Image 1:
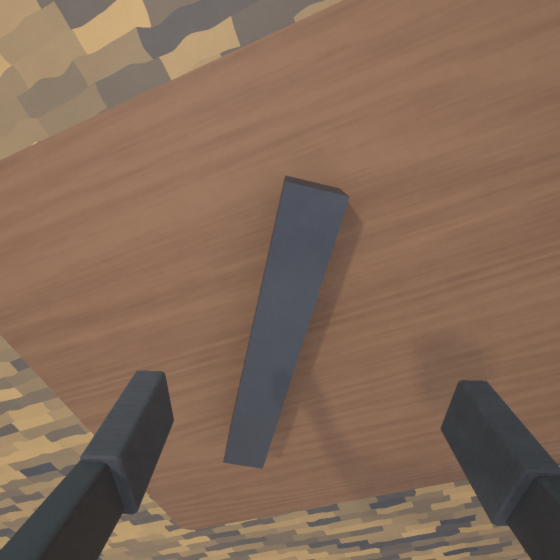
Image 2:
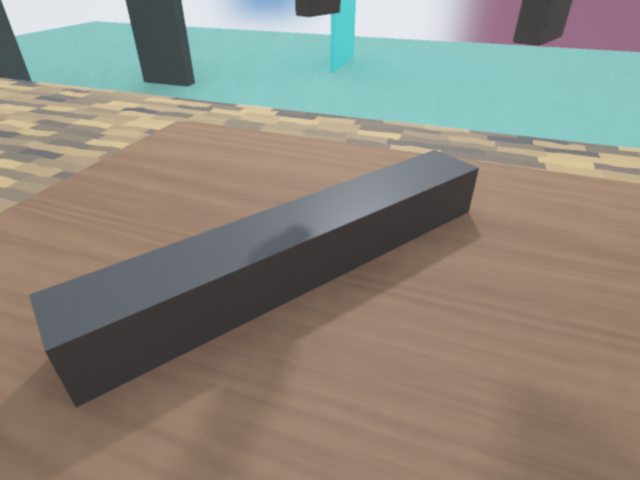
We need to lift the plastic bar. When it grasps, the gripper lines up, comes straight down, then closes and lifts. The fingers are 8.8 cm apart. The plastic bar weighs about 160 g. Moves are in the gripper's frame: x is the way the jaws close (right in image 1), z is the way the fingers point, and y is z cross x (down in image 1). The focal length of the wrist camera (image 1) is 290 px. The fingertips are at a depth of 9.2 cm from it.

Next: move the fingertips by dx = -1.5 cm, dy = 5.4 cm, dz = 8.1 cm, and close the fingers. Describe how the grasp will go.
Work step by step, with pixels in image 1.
Open fingertips: (203, 358) and (338, 362)
Their height above the table: 1.9 cm
Way in: clear.
The fingers overlap it by 0.9 cm from their tips.
Width at the pads: 3.4 cm
Once gripped, the pads press on it about 5° from head-on.
Weight: about 160 g
Center of mass: (272, 347), 0.8 cm horizontally from the middle of where it's gripped
The pads can hold that.
Answer: It's held firmly, and lifts cleanly.

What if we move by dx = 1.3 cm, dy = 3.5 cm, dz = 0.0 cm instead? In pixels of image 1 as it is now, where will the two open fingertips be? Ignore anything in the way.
(219, 468) and (458, 475)

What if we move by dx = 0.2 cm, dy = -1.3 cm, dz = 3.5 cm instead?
(201, 305) and (417, 311)
